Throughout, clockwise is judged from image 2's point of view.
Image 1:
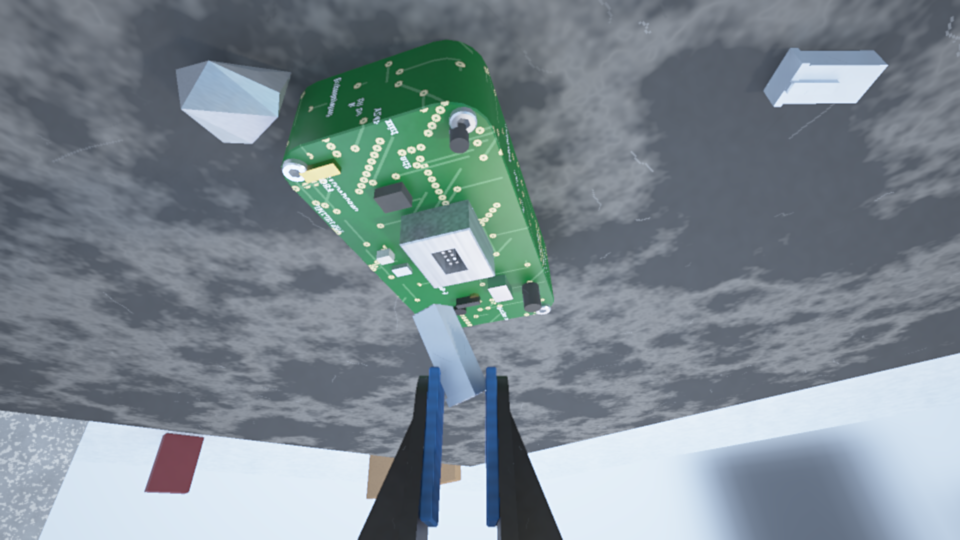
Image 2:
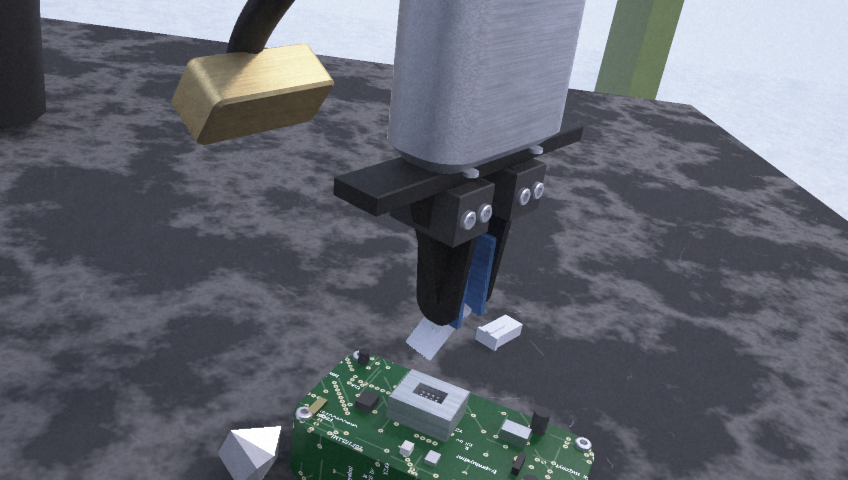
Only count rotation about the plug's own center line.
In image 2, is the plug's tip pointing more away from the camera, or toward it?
away

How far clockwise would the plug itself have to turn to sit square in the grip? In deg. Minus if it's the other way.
20
